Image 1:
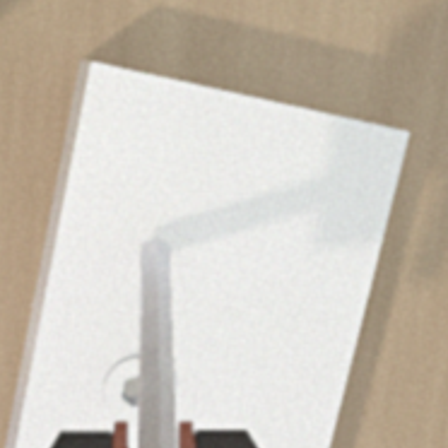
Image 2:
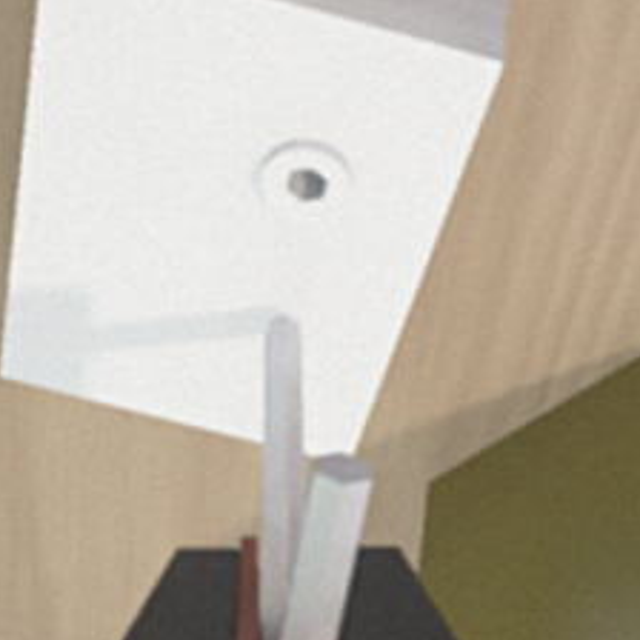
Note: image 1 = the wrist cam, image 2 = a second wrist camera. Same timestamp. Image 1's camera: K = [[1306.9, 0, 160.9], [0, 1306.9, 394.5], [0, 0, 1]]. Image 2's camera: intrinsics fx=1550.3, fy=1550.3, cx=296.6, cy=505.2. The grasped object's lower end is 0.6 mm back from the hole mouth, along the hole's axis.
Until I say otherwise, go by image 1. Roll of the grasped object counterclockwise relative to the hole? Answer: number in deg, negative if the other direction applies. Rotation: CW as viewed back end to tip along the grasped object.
4
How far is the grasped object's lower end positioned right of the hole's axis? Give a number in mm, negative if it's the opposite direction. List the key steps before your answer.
Tip at (154, 250), hole at (137, 391)
Gap along the axis ≈ 0.6 mm
Pushed straight in, it lands at (153, 249)
Its miss has a component of 16.6 px right
Scale that way ≈ 8.57 px/mm
Offset = 16.6 / 8.57 = 1.9 mm
=> 1.9
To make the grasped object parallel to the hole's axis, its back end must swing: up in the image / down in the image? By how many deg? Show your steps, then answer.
Tip at (154, 250)
30 mm back along its center line: (156, 393)
If it were straight, that would be at (203, 303)
The difference has a component of 92.1 px down in the image
At about 10.46 px/mm, that's 92.1 / 10.46 = 8.8 mm
Its back end leans asin(8.8 / 30) = 17° that way, so its tip points up in the image
=> 17° up
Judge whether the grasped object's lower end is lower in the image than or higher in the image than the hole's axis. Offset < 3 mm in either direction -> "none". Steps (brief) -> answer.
Tip at (154, 250), hole at (137, 391)
Gap along the axis ≈ 0.6 mm
Pushed straight in, it lands at (153, 249)
Its miss has a component of 141.7 px up in the image
Scale that way ≈ 8.46 px/mm
Offset = 141.7 / 8.46 = 16.7 mm
=> higher
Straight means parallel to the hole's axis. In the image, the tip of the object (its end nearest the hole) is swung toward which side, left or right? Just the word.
right
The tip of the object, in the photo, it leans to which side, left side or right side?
right
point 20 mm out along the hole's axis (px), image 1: (164, 443)
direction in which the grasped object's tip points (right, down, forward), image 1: [-0.01, -0.54, 0.84]
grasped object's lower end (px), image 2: (283, 329)
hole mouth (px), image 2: (305, 186)
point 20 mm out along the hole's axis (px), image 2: (272, 344)
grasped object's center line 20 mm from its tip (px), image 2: (283, 435)
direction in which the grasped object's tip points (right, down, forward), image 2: [-0.01, -0.54, 0.84]
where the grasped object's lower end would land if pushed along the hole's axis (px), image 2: (284, 325)
